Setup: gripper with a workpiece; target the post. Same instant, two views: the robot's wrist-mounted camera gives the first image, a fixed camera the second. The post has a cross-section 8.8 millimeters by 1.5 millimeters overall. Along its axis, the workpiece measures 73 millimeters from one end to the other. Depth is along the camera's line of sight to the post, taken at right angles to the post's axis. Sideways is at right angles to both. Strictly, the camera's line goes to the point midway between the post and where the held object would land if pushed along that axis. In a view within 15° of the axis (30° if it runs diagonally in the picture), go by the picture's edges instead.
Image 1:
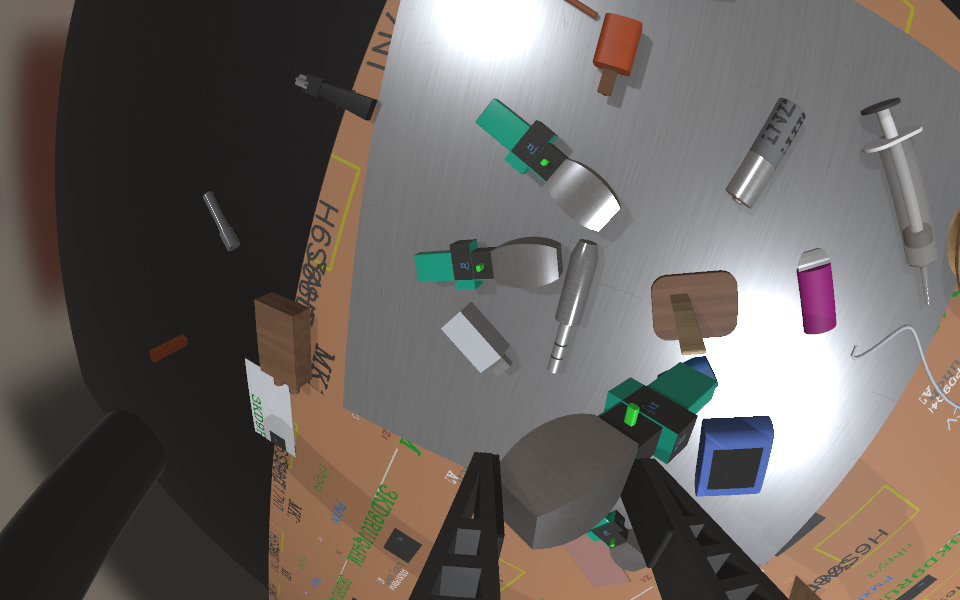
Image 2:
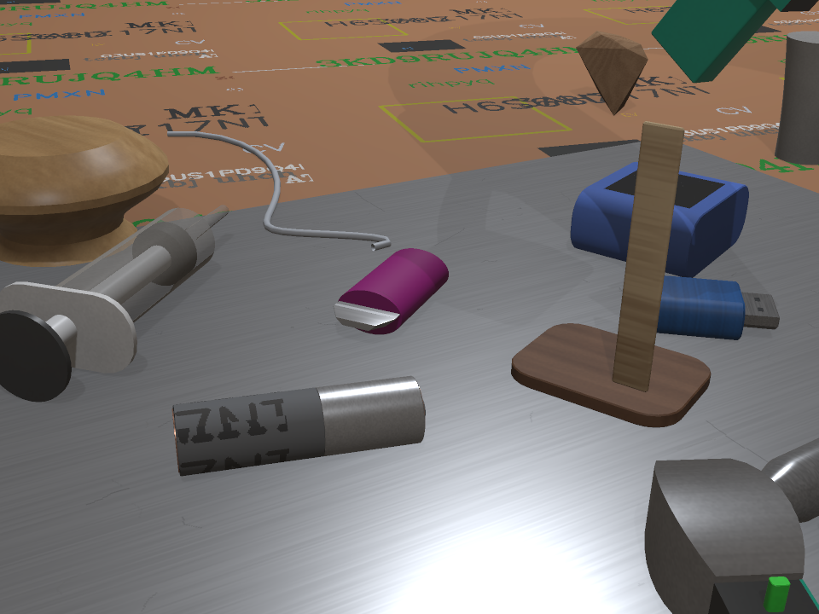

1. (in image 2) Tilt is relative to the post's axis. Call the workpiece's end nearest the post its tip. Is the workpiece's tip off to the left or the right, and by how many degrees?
The left, 30.5°
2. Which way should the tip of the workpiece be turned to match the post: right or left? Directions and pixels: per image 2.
Right
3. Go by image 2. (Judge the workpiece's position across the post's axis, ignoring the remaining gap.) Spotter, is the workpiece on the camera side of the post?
No
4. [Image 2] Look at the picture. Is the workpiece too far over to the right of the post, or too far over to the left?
right
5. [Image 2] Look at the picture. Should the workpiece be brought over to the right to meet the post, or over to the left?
left
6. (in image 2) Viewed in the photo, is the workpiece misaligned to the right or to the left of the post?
Right
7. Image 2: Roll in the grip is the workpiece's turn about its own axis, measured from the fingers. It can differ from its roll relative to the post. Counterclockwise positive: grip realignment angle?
-11.7°
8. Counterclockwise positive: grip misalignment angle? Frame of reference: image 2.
+11.7°
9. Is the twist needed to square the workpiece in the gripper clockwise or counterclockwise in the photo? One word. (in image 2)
clockwise
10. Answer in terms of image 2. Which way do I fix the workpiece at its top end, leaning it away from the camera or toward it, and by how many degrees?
Away from the camera, 16.5°
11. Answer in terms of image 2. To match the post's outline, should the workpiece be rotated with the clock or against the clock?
against
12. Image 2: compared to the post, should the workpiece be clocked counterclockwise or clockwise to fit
counterclockwise
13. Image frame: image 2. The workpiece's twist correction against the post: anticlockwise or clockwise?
The twist correction is anticlockwise.
